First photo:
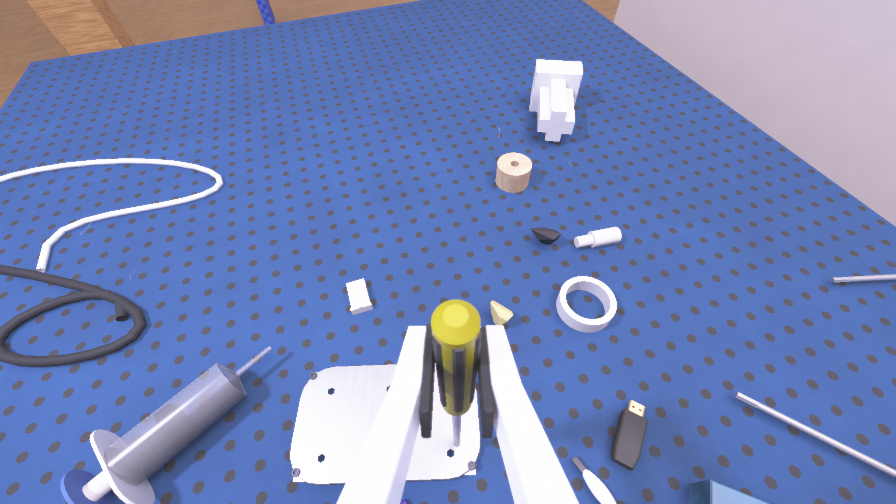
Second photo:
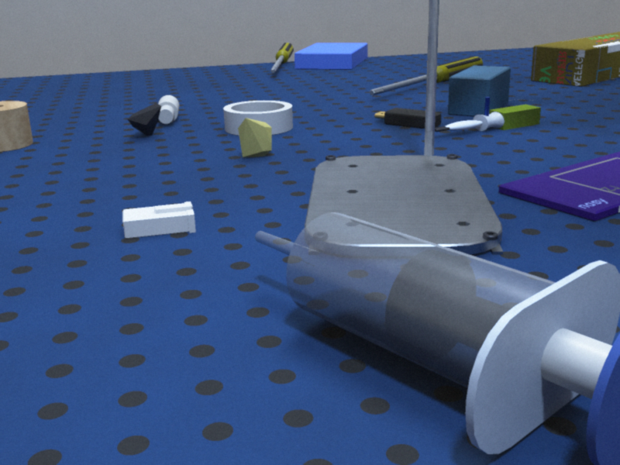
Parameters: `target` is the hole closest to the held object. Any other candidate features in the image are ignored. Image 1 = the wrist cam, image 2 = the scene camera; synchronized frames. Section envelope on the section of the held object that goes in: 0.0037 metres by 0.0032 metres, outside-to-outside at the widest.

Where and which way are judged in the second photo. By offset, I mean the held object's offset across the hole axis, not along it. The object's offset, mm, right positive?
-4.2 mm
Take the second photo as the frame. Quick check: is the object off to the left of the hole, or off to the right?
It's off to the left.
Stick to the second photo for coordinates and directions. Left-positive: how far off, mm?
4.2 mm
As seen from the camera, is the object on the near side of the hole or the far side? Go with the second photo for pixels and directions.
far
